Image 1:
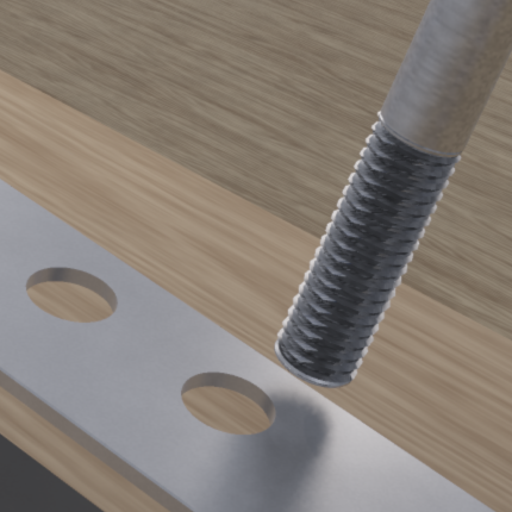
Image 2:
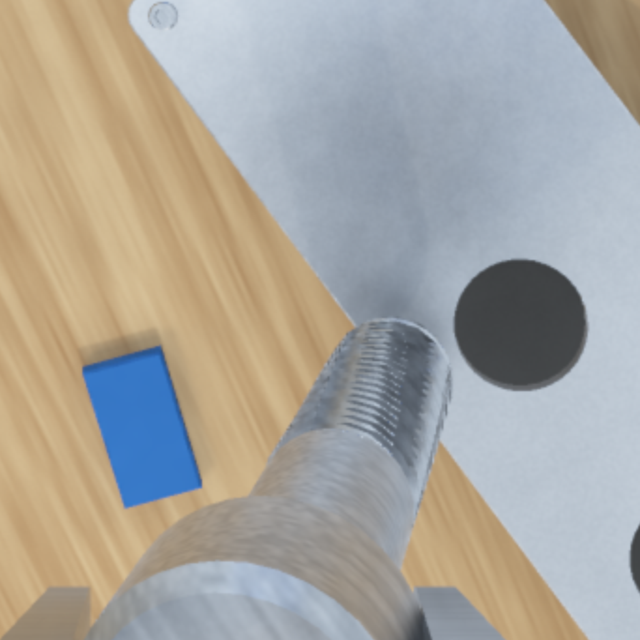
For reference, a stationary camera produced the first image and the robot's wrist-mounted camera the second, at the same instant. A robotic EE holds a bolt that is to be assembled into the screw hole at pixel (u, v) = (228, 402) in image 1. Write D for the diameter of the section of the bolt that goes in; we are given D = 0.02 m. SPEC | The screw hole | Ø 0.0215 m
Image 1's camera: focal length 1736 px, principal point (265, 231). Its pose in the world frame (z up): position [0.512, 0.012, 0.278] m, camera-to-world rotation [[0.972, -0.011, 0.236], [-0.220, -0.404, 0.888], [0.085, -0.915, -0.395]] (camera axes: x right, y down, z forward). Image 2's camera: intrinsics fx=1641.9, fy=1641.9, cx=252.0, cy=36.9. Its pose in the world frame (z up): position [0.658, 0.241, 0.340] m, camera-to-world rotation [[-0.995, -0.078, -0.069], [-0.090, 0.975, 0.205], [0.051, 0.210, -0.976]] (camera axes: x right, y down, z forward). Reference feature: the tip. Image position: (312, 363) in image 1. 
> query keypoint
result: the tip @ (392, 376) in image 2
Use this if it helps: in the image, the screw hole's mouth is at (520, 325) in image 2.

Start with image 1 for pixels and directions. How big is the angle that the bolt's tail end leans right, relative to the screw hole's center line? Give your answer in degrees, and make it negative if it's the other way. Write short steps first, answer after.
Tip at (312, 363)
50 mm back along its center line: (400, 176)
If it were straight, that would be at (380, 176)
The difference has a component of 19.1 px right
At about 4.73 px/mm, that's 19.1 / 4.73 = 4.0 mm
Its tail end leans asin(4.0 / 50) = 5° that way, so its tip points left
Answer: 5
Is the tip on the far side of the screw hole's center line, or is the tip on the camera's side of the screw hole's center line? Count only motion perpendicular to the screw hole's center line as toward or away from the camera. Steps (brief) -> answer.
Image 1: tip at (312, 363), screw hole at (228, 402)
Image 2: tip at (392, 376), screw hole at (520, 325)
Let g be the gap along the axis, d the offset away from image 1's camera, and s the offset to the right in image 1
s ≈ 14.8 mm
In image 1 it looks 14.5 mm out along the axis: 0.81 g + 0.58 d - 0.01 s = 14.5
In image 2 it looks -21.8 mm across the axis (right is positive): -0.75 d - 0.67 s = -21.8
Solving: g = 6.7 mm, d = 15.8 mm
Answer: Far side
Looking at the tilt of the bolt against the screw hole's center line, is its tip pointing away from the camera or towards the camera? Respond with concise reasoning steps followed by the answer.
If it were straight, the bolt would be seen about 57° from end-on
It's seen about 61° from end-on
Its tail end leans 61 - 57 = 4° away from the camera, so its tip points towards the camera
Answer: Towards
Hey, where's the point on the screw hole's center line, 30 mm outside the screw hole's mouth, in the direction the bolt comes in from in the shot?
(265, 292)
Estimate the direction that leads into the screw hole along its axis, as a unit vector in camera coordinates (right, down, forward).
[-0.27, 0.82, 0.50]
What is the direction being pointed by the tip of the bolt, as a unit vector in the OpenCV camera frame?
[-0.36, 0.83, 0.43]
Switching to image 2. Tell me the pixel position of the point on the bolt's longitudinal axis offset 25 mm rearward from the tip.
(372, 421)
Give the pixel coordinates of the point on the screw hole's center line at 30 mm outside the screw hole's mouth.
(536, 367)
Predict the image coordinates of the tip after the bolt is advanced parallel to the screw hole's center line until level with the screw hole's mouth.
(392, 366)
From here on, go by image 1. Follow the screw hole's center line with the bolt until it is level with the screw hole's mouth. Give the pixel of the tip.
(304, 385)
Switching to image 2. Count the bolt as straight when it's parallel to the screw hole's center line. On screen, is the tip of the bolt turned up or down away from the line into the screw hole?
up
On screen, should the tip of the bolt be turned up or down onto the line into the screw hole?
down
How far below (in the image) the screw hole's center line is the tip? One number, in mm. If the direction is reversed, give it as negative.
7.2
